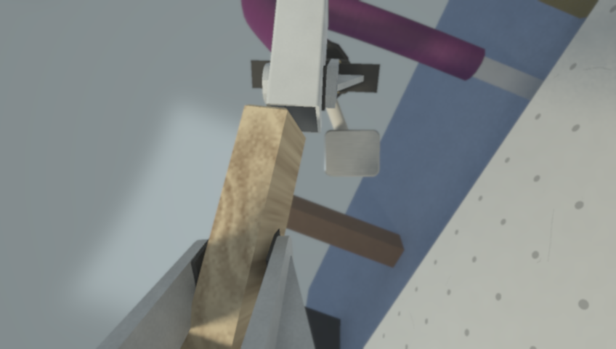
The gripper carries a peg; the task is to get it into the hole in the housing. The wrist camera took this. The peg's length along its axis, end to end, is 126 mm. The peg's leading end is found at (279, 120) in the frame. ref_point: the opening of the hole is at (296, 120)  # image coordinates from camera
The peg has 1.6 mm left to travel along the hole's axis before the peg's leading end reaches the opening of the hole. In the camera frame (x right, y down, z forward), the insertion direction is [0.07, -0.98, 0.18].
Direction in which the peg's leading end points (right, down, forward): [0.20, -0.96, 0.18]
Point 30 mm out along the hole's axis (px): (291, 187)
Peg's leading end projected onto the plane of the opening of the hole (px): (279, 117)
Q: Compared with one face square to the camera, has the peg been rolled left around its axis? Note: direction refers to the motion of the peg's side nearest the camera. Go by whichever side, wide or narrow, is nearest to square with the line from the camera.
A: Yes
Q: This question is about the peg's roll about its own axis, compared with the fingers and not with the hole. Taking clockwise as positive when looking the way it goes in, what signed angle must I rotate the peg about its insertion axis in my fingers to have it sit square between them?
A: 9°
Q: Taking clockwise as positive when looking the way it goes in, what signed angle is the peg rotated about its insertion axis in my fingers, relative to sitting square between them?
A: -9°
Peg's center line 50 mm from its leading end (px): (251, 237)
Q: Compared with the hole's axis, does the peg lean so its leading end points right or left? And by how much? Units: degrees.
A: Right, 8°
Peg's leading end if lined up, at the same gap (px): (296, 123)
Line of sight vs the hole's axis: 69°
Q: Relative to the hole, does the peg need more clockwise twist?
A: Yes.
